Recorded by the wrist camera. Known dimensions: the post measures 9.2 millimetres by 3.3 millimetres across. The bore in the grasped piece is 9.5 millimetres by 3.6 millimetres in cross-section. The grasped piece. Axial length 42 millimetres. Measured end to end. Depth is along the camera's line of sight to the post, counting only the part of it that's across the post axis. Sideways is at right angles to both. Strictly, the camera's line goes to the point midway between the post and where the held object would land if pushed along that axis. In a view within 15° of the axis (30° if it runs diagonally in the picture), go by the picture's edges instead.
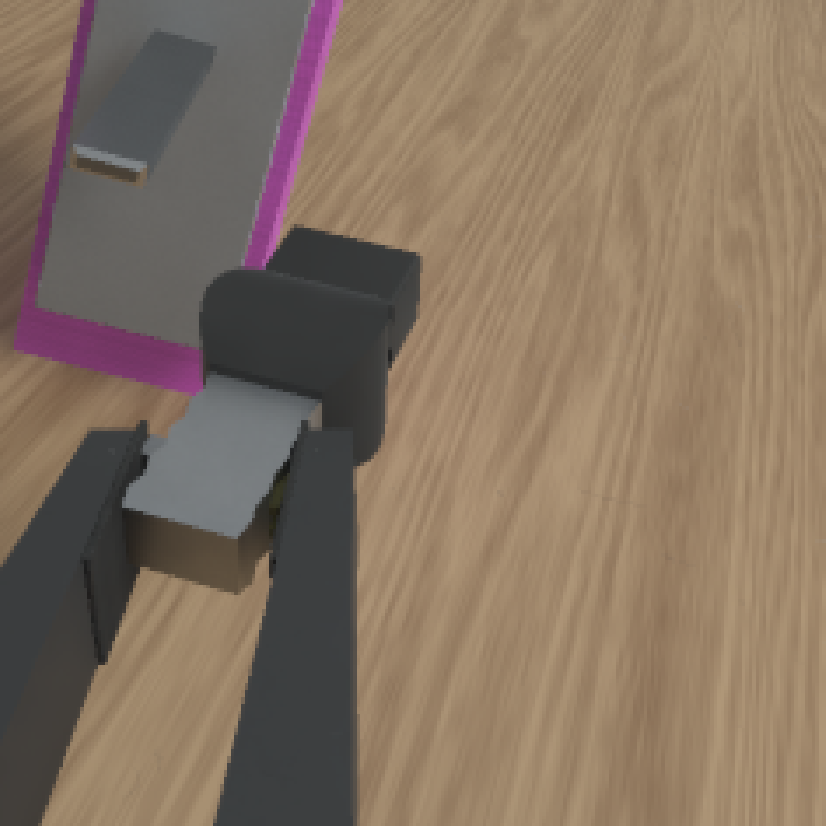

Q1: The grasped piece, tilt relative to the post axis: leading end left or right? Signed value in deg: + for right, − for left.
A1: 11
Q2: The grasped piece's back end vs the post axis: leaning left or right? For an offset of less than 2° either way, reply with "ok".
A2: left
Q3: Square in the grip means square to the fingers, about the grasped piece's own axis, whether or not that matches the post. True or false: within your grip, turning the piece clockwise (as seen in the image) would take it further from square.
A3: True
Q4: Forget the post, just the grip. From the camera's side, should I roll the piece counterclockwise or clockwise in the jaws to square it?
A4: counterclockwise
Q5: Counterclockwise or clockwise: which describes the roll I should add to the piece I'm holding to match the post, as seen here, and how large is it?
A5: Clockwise, 11°.
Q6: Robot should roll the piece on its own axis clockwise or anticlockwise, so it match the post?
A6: clockwise
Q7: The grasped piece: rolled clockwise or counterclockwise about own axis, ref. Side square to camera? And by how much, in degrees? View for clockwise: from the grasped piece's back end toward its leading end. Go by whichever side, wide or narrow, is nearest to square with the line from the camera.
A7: counterclockwise, 24°
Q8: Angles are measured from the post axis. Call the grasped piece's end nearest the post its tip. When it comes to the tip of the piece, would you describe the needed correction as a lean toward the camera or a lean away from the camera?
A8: Away
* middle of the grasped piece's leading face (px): (356, 271)
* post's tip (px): (107, 168)
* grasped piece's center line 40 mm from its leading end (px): (193, 530)
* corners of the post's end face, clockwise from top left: (77, 154), (139, 171), (136, 183), (74, 166)
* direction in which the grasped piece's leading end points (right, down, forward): [0.26, -0.46, 0.85]
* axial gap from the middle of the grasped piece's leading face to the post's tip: 12.1 mm
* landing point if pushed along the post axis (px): (367, 221)
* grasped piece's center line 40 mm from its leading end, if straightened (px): (306, 502)
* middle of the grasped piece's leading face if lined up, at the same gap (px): (77, 215)
